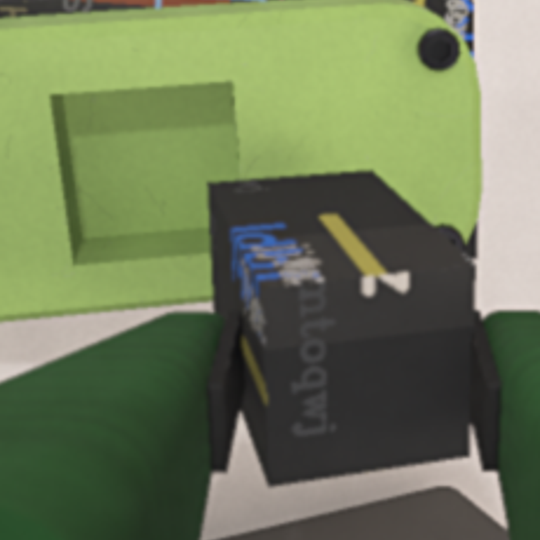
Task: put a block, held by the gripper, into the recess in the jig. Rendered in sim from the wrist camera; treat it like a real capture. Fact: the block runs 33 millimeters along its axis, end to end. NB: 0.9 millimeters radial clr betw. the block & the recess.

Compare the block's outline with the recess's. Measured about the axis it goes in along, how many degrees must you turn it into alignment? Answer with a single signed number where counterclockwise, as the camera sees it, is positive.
+3 degrees
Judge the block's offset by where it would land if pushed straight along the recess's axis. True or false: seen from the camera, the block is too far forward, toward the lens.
False
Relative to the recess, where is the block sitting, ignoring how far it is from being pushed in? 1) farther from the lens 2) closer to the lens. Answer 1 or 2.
1
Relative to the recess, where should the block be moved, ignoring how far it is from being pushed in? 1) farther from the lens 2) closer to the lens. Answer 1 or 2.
2
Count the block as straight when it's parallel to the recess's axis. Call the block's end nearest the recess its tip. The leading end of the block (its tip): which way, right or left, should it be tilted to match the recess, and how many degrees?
Right, 8°
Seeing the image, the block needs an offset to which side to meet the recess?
The left
